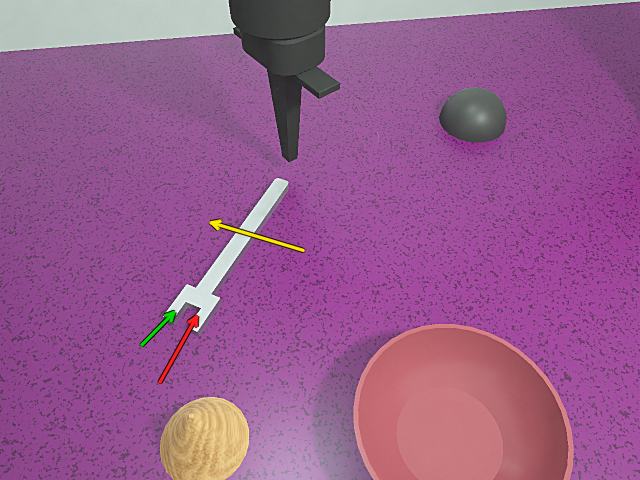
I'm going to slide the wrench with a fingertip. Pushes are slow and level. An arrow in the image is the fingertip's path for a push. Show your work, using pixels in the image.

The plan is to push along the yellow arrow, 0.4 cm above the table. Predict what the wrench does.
Center of mass: [233, 253]
Path: [303, 250] to [211, 222]
Looking along the push, its line passes 2.4 cm right of the center of mass.
Pushing on the right turns it counterclockwise.
Answer: It slides, and turns counterclockwise by about 35° (seen from above).
